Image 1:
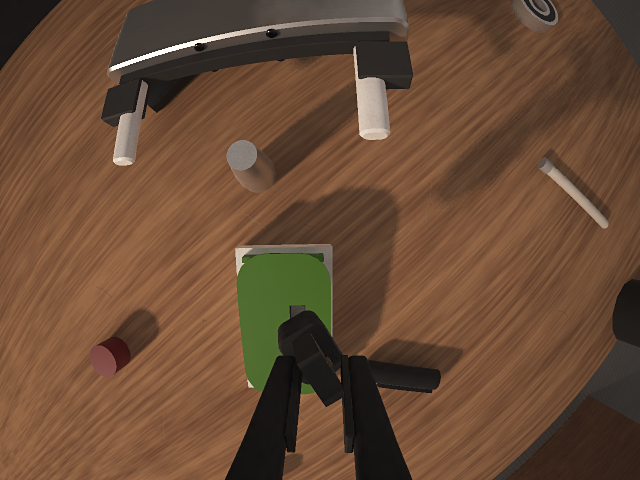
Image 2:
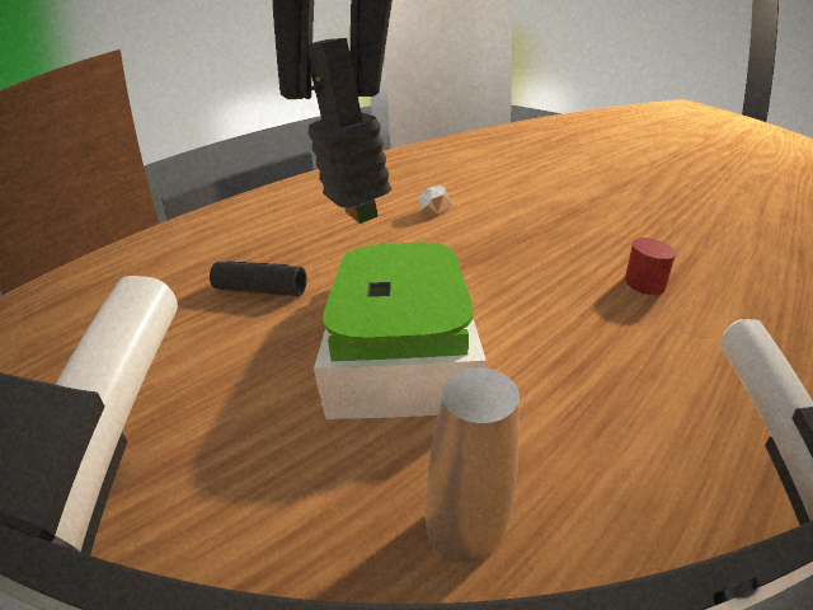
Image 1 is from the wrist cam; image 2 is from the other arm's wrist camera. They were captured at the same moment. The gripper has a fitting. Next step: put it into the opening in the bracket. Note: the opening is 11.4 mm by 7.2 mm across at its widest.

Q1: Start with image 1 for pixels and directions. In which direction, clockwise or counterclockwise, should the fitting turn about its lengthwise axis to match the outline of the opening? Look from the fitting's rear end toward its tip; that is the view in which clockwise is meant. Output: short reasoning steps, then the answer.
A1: Across its tip, its midline runs from (297, 337) to (310, 330)
Matched to the opening, that would run from (296, 334) to (311, 333)
So it's rolled about 29° counterclockwise
=> Clockwise
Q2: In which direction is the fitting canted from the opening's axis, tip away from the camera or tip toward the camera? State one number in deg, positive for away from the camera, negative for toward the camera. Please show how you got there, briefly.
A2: If it were straight, the fitting would be seen about 26° from end-on
It's seen about 14° from end-on
Its rear end leans 26 - 14 = 12° toward the camera, so its tip points away from the camera
=> 12
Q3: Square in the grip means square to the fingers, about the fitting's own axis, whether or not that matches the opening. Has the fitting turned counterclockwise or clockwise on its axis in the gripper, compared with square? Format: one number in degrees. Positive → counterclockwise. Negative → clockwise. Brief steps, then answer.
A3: Across its tip, its midline runs from (297, 337) to (310, 330)
Square in the fingers, that would run from (296, 334) to (311, 334)
So it's rolled about 30° counterclockwise
=> 30
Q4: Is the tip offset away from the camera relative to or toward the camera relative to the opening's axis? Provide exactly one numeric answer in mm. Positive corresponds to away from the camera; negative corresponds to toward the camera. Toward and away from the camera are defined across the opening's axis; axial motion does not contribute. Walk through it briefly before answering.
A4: Image 1: tip at (304, 334), opening at (297, 316)
Image 2: tip at (361, 215), opening at (378, 289)
Let g be the gap along the axis, d the offset away from image 1's camera, and s the offset to the right in image 1
s ≈ 3.3 mm
In image 1 it looks 8.0 mm out along the axis: 0.38 g + 0.92 d - 0.02 s = 8.0
In image 2 it looks 25.2 mm out along the axis: 0.91 g + 0.4 d + 0.05 s = 25.2
Solving: g = 28.9 mm, d = -3.2 mm
=> -3.2
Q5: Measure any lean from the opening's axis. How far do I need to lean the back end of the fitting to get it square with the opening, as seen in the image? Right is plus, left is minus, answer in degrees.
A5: -5°
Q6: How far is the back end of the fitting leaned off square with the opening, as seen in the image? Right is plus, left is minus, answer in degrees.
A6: 5°
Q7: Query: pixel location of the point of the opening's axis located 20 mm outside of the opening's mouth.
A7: (296, 332)
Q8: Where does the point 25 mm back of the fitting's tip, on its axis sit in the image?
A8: (309, 348)
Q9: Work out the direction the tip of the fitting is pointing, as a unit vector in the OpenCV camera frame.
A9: [-0.14, 0.07, 0.99]
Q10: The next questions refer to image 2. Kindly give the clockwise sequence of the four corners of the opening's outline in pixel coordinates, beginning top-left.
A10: (370, 283), (389, 282), (388, 295), (368, 296)
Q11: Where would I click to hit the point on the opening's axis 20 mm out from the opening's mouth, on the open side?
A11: (374, 236)
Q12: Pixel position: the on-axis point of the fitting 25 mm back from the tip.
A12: (346, 145)
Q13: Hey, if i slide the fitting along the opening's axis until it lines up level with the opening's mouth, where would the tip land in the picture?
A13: (368, 293)
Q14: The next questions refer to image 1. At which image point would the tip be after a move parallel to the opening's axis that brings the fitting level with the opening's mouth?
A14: (304, 310)
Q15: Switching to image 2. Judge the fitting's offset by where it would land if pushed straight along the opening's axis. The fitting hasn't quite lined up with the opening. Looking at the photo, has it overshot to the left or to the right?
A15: It has overshot to the left.
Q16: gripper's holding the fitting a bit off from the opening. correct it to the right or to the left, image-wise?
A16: to the right
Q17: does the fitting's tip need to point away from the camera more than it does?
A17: no
